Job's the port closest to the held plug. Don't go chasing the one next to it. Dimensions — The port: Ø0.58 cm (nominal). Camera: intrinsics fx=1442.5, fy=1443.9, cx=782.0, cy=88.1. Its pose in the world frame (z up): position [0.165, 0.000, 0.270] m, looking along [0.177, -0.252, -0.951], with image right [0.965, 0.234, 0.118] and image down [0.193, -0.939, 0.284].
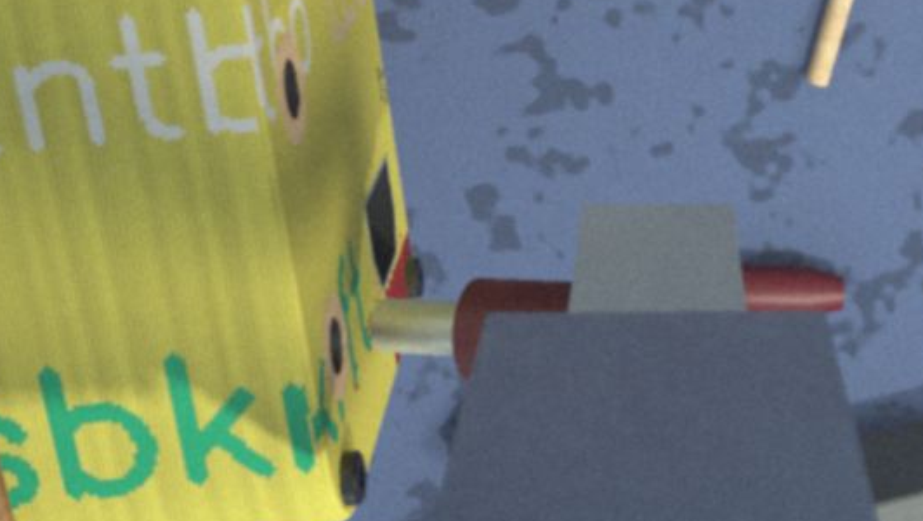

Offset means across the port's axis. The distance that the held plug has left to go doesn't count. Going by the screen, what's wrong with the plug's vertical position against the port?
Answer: It's high
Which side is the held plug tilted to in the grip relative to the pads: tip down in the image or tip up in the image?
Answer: Down
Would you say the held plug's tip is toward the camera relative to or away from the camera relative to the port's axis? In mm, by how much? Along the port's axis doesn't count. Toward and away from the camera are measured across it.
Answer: Away, 5.1 mm
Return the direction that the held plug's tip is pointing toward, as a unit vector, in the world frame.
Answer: [-0.90, -0.29, -0.34]
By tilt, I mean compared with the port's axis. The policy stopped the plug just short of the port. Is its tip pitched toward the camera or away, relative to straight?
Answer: Its tip is pitched away from the camera.
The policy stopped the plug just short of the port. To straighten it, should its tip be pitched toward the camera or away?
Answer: Its tip should be pitched toward the camera.
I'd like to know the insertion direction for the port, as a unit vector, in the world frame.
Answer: [-0.95, -0.30, 0.00]
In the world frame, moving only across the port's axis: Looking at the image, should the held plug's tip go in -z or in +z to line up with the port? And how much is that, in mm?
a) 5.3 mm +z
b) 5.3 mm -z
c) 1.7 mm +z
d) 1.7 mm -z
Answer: a
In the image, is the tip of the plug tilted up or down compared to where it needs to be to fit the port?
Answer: up
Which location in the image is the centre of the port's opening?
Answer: (335, 346)
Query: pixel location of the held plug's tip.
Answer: (377, 324)
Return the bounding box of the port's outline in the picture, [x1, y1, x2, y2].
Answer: [328, 317, 342, 375]
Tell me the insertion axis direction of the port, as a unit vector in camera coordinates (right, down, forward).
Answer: [-0.99, 0.10, -0.09]
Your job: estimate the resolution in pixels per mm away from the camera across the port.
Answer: 2.3
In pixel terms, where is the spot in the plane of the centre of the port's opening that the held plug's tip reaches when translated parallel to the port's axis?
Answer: (345, 328)
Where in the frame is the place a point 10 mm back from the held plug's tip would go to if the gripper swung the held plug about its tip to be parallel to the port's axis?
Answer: (475, 313)
